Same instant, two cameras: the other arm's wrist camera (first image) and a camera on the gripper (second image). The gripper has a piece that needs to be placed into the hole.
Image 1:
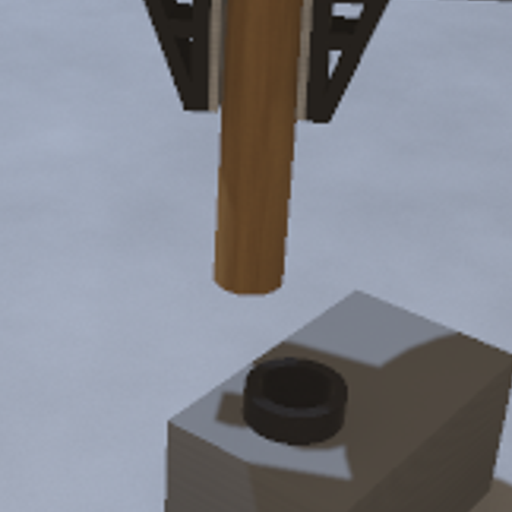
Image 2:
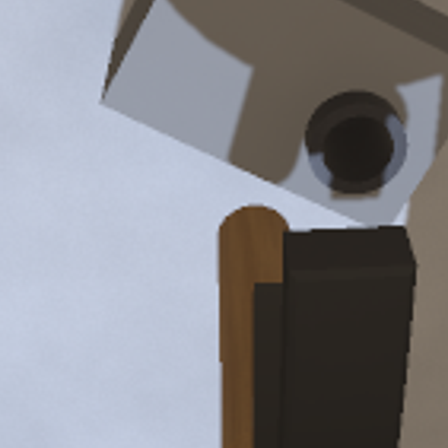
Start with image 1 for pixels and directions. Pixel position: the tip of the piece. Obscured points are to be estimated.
[248, 278]
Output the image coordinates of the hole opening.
[296, 386]
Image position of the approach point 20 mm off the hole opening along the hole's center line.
[306, 280]
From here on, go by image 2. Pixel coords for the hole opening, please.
[358, 149]
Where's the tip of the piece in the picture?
[254, 236]
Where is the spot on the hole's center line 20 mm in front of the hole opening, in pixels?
[375, 206]
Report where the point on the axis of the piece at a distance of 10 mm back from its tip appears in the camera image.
[256, 269]
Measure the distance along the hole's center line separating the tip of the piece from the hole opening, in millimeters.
8.7 mm
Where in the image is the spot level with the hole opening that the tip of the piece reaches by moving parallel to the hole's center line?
[251, 211]
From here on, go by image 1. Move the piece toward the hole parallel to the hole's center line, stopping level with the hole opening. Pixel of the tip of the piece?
[245, 321]
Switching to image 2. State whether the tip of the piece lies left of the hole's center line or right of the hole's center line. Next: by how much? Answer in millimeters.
left, 19.5 mm
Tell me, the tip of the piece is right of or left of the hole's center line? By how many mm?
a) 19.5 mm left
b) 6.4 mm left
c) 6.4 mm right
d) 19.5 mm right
a
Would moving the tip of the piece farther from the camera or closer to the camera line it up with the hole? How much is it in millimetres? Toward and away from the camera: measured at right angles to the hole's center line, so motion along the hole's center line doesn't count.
closer, 7.5 mm
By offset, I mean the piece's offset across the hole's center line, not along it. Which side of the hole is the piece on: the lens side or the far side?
the far side
